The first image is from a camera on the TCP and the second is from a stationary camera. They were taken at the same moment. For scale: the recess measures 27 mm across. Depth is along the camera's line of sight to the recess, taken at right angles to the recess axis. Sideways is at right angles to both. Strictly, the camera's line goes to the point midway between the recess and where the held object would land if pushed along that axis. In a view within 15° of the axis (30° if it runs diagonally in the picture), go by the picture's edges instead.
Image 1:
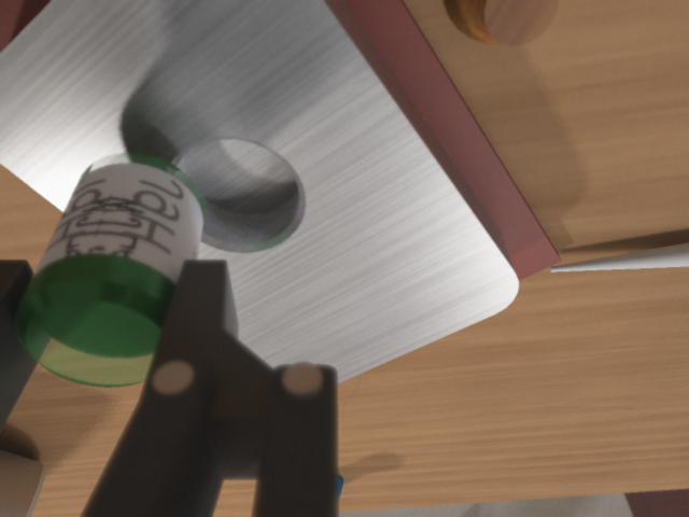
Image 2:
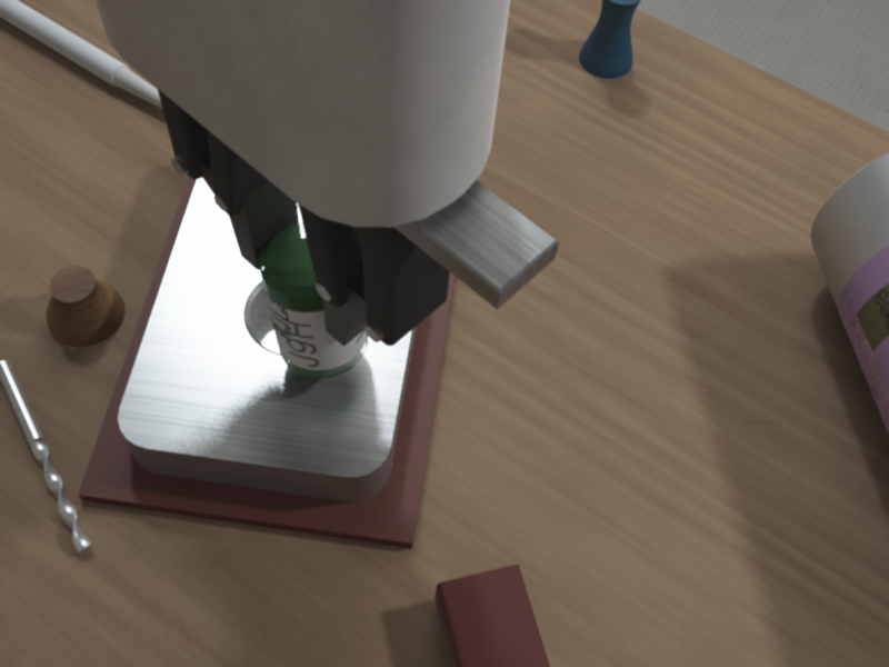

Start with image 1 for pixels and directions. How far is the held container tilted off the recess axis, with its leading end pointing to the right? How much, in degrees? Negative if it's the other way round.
-5
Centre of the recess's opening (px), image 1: (235, 199)
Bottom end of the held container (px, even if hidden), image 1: (143, 200)
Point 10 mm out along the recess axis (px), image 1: (228, 228)
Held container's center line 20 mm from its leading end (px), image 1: (122, 268)
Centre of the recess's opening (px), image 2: (297, 311)
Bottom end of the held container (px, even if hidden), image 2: (324, 344)
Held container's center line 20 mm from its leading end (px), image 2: (315, 298)
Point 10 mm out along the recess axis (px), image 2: (294, 291)
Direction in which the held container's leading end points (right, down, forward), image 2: [0.01, 0.59, 0.81]
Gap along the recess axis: 7.1 mm
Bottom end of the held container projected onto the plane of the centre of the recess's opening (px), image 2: (325, 358)
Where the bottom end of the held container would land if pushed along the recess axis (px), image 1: (152, 180)
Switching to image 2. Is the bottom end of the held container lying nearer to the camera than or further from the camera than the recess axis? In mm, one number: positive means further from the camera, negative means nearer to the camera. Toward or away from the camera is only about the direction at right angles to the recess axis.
-16.1
